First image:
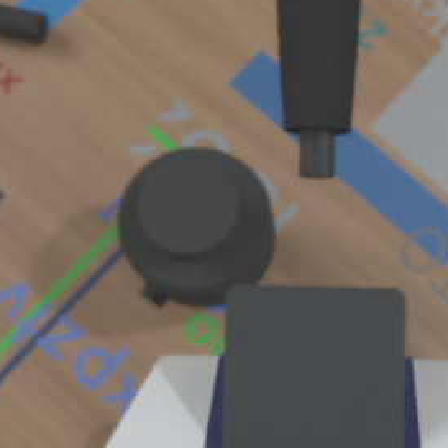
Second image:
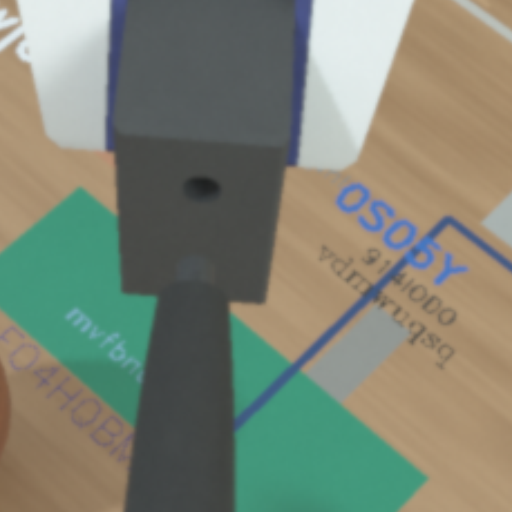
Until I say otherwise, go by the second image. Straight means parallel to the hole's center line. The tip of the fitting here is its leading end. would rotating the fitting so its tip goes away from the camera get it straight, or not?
no
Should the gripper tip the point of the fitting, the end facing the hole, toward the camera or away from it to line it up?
Toward the camera
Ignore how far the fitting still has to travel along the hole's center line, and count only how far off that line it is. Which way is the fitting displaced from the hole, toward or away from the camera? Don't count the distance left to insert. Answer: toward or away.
toward
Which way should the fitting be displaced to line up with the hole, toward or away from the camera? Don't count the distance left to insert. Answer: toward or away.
away
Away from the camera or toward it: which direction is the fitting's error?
Toward the camera.
